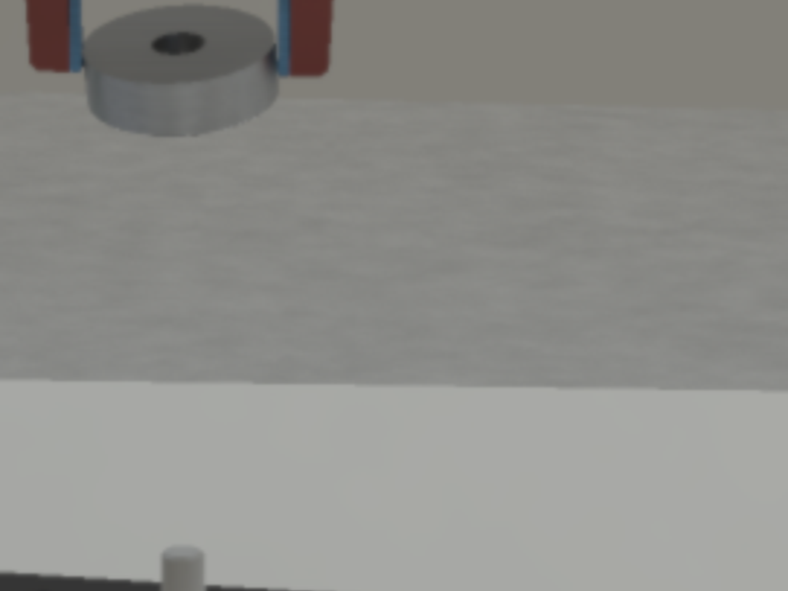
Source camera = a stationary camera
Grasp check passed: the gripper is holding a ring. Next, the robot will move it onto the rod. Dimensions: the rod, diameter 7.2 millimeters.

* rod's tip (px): [182, 550]
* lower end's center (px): [183, 96]
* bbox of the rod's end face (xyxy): [164, 545, 200, 556]
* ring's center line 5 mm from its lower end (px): [180, 68]
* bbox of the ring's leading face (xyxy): [87, 56, 279, 137]
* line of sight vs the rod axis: 72°
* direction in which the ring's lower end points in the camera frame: [0.01, 0.86, 0.51]

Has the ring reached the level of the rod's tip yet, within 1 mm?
no
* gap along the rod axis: 77 mm
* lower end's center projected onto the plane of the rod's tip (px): [183, 545]

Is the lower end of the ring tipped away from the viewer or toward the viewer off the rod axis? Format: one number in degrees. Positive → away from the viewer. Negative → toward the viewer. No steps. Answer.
14

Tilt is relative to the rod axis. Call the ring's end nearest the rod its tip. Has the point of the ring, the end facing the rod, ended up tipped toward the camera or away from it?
Away from it

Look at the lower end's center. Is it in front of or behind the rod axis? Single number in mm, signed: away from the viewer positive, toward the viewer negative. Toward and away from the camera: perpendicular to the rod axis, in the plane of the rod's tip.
3

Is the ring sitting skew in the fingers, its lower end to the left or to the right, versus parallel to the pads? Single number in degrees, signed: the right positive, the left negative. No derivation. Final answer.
5
